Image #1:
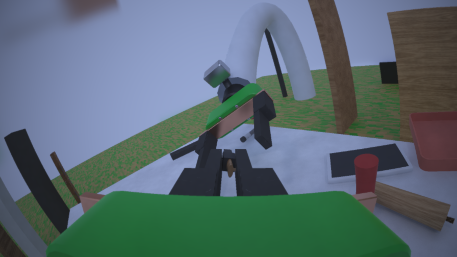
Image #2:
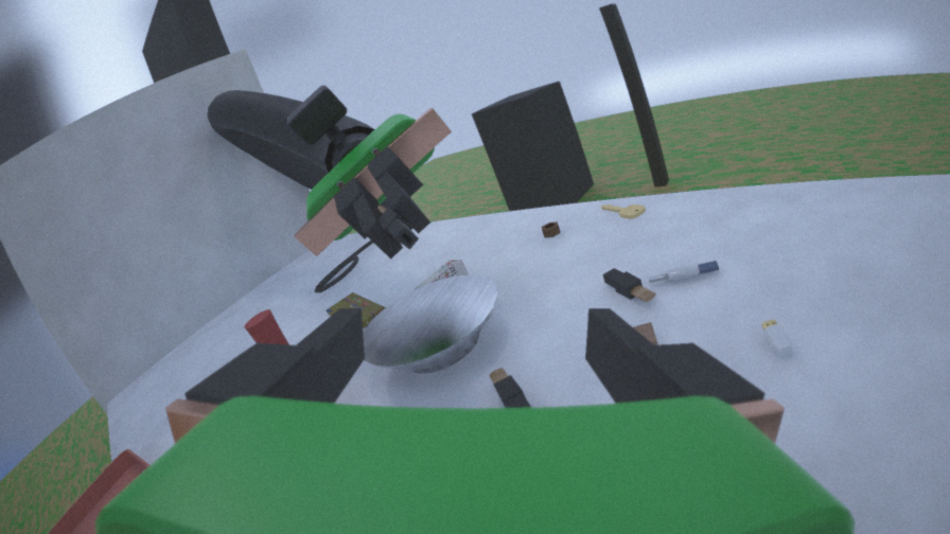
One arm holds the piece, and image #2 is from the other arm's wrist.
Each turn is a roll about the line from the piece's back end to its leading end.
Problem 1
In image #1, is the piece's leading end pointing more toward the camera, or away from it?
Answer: away

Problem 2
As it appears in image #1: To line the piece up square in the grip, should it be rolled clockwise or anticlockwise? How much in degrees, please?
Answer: anticlockwise, 6.8°

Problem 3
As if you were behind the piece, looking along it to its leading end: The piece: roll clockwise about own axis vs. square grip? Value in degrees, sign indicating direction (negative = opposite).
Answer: 6.8

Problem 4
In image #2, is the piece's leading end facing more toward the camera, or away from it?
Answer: toward
